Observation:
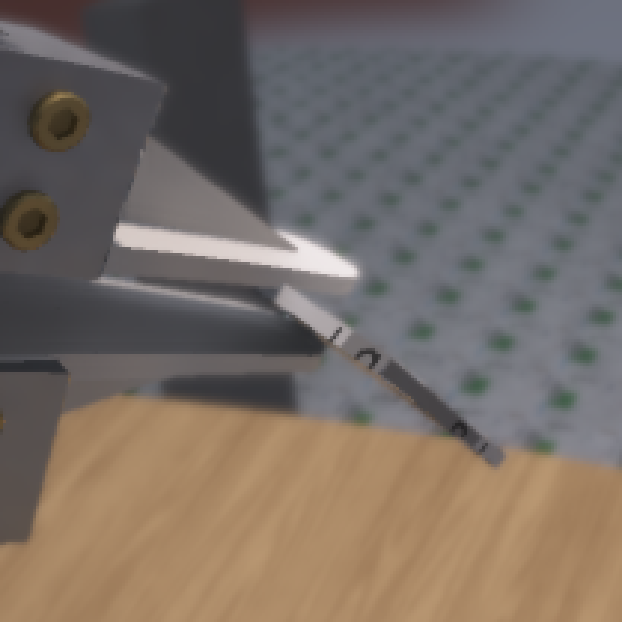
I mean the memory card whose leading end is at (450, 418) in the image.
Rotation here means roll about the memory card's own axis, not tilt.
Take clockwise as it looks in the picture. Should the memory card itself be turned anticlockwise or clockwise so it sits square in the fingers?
anticlockwise
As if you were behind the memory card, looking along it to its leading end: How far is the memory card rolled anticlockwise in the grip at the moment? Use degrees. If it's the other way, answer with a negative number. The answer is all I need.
22
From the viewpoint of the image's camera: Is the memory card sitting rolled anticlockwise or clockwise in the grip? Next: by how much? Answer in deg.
22 deg clockwise
